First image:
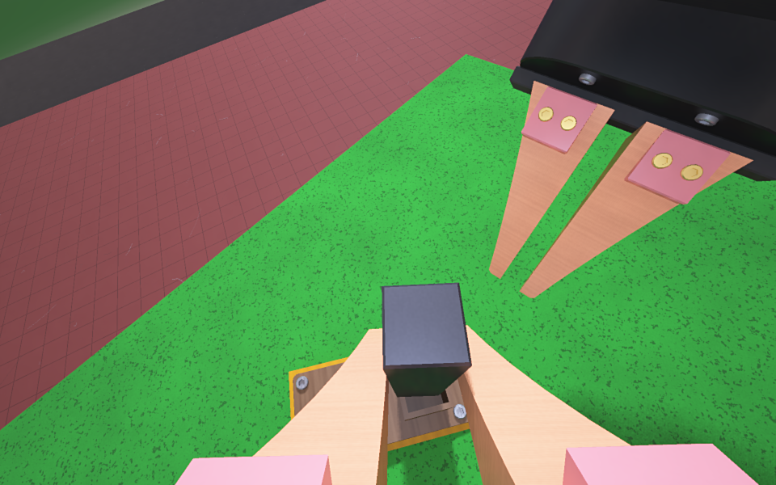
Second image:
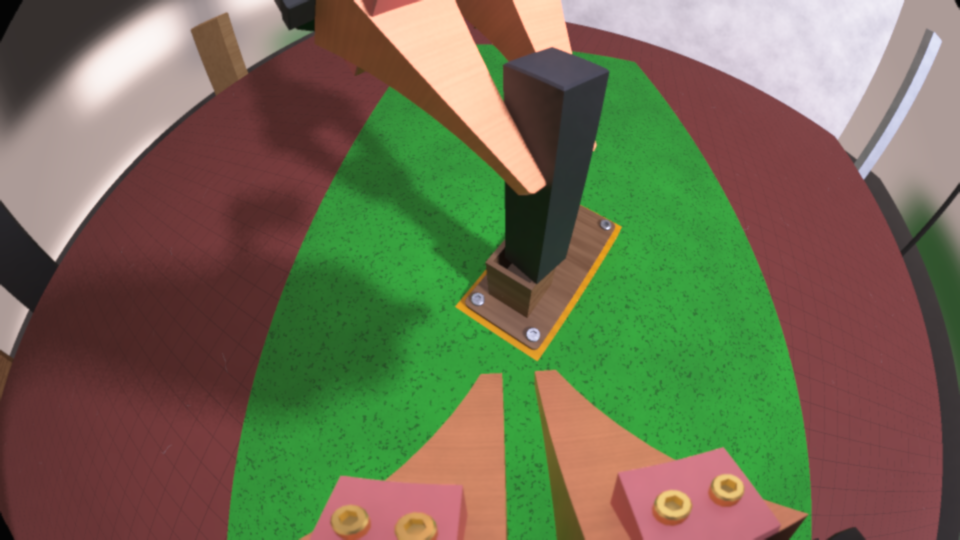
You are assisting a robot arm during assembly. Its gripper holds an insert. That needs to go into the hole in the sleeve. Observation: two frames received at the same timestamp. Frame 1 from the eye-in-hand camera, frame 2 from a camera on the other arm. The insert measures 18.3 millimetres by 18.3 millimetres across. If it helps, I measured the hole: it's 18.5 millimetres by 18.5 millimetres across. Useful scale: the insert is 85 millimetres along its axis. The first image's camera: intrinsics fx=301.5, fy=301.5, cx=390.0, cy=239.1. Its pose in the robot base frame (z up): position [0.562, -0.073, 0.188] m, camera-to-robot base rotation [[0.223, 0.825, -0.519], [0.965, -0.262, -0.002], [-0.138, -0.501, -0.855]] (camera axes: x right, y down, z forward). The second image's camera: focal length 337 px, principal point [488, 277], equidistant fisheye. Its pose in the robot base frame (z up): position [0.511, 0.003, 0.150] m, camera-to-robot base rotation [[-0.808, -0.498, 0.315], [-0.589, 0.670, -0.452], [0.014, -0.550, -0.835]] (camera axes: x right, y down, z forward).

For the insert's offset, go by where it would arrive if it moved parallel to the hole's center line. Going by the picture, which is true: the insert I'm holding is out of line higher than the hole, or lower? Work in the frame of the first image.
higher
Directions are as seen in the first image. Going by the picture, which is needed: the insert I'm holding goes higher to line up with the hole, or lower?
lower
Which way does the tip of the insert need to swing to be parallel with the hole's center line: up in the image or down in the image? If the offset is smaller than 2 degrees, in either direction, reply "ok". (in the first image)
ok
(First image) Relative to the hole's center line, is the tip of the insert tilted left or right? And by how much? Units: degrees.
1 degree right
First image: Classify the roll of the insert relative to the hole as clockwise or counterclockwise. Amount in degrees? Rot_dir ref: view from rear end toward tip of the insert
11 degrees clockwise
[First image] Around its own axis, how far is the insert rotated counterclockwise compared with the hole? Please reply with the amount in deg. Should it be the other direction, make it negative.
-11
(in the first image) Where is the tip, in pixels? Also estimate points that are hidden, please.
[416, 374]
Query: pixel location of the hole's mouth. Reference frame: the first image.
[422, 384]
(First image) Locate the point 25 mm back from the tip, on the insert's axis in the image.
[417, 365]
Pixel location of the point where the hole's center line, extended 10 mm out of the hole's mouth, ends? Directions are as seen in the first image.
[424, 382]
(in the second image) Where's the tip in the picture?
[535, 258]
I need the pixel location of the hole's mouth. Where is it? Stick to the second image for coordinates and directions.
[523, 256]
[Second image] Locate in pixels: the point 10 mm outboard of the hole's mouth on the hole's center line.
[524, 243]
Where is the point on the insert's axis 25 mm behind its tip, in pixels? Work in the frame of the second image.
[540, 221]
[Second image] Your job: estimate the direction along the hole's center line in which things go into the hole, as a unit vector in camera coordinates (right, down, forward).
[0.04, 0.48, 0.87]
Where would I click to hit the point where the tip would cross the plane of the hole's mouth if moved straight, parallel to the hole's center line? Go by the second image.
[535, 258]
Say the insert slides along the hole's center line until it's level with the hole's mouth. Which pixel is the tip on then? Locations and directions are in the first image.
[416, 374]
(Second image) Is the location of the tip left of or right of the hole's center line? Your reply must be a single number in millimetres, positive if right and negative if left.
5
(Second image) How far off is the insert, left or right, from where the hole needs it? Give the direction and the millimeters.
5 mm right
